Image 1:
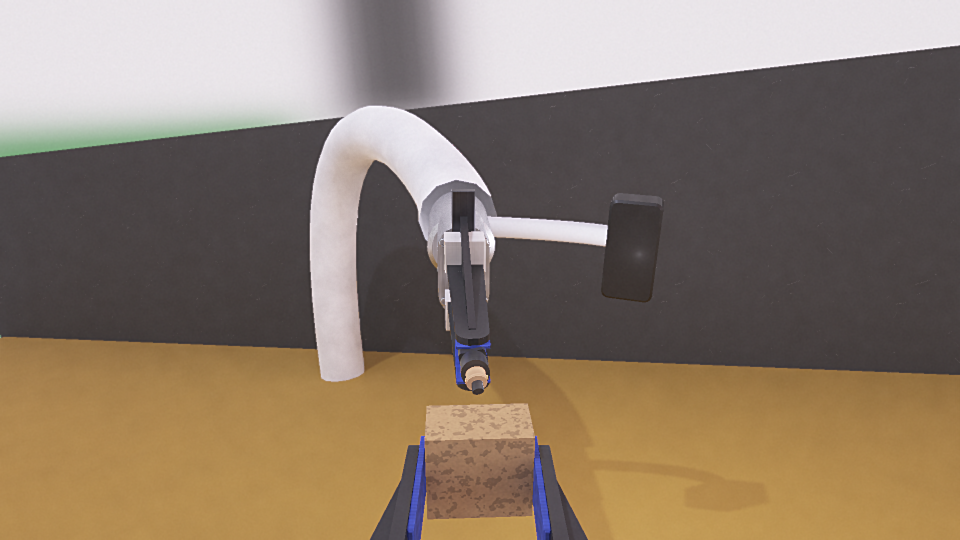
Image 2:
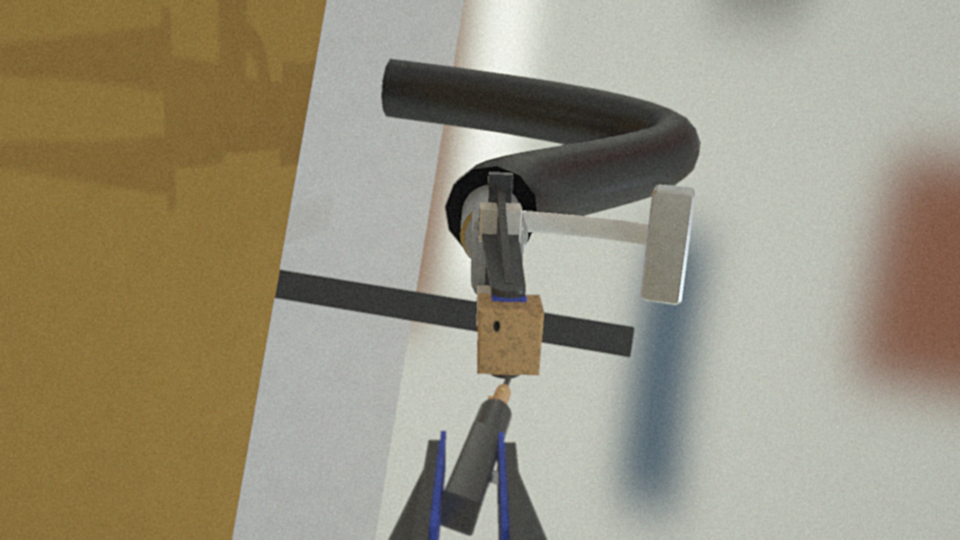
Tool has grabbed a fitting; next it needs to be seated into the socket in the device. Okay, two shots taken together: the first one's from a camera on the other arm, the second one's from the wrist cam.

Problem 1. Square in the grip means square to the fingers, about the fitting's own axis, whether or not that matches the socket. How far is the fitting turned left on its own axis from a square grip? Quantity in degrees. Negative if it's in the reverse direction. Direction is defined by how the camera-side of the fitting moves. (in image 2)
-11
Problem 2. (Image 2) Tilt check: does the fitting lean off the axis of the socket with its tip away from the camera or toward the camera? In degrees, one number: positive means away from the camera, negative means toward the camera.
1
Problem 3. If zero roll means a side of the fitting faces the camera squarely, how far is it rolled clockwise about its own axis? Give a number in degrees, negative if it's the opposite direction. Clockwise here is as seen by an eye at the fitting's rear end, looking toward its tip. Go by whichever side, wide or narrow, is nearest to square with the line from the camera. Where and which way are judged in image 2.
-4
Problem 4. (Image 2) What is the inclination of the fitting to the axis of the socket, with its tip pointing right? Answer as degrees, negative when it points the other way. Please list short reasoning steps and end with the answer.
Tip at (508, 379)
50 mm back along its center line: (470, 479)
If it were straight, that would be at (518, 483)
The difference has a component of 47.6 px left
At about 4.09 px/mm, that's 47.6 / 4.09 = 11.6 mm
Its rear end leans asin(11.6 / 50) = 13° that way, so its tip points right
Answer: 13
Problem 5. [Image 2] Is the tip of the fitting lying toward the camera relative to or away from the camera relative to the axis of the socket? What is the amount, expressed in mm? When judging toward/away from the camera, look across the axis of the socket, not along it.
Away, 5.7 mm
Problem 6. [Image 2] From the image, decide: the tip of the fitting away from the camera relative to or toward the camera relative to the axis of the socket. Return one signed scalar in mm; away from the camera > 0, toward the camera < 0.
5.7
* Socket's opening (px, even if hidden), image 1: (502, 455)
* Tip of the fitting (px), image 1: (478, 391)
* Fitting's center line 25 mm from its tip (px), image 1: (474, 369)
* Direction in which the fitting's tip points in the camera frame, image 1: [0.05, 0.10, -0.99]
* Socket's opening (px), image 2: (496, 326)
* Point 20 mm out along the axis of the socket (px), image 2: (498, 351)
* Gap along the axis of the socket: 28.3 mm
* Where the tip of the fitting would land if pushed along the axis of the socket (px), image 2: (504, 340)
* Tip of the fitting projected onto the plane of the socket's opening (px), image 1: (482, 446)
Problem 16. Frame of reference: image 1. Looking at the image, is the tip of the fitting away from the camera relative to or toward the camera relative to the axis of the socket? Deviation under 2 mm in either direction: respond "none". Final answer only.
Toward
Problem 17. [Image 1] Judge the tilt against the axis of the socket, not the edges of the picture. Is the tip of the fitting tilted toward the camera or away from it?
toward
